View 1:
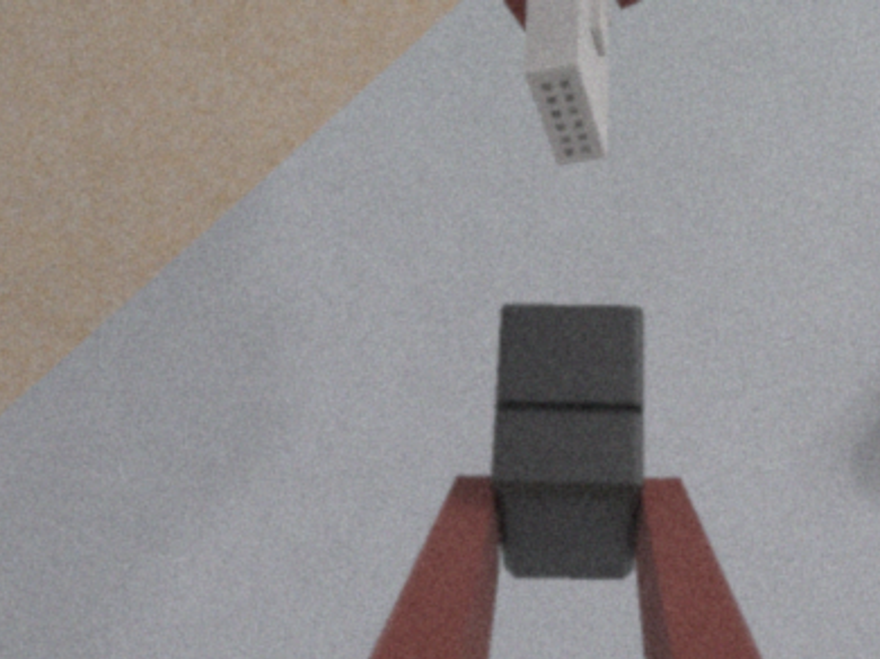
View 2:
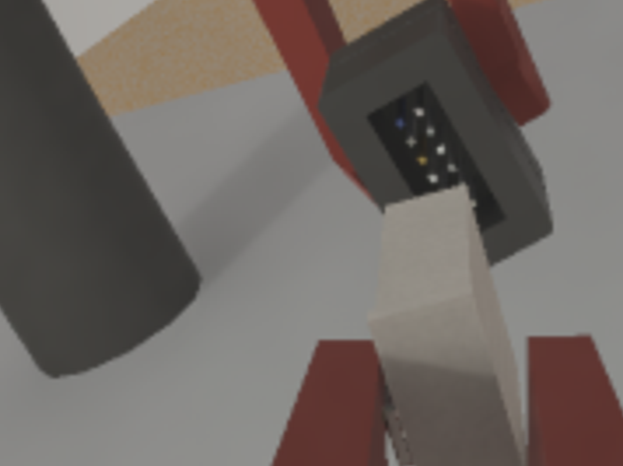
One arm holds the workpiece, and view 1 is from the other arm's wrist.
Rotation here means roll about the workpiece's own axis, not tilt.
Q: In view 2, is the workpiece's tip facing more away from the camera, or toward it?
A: Away
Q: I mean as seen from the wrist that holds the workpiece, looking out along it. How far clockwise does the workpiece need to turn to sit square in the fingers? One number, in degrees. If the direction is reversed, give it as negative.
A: 15
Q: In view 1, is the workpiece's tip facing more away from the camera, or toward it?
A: Toward
